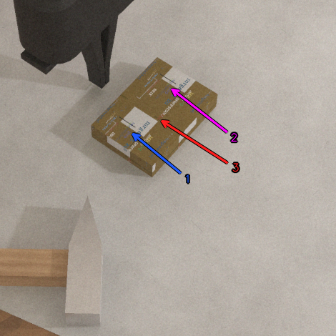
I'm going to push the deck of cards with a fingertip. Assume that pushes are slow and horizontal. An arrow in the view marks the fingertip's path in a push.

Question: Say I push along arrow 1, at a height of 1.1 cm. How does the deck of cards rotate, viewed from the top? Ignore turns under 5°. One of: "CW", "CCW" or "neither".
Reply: CW
